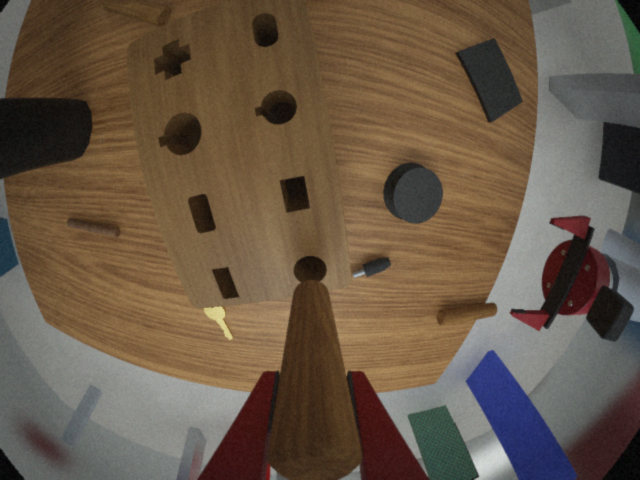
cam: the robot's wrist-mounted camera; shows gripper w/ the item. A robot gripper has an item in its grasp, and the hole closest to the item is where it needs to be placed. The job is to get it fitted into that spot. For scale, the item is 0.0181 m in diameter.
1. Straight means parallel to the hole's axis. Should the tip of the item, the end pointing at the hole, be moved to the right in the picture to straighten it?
No
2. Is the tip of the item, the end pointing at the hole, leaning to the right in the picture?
Yes
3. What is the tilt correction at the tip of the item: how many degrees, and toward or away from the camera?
13° toward the camera
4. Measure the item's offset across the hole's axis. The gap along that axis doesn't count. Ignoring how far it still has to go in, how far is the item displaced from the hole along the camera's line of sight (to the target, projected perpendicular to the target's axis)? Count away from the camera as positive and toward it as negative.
+5.6 mm
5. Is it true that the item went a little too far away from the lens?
Yes
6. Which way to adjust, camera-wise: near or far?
Near.
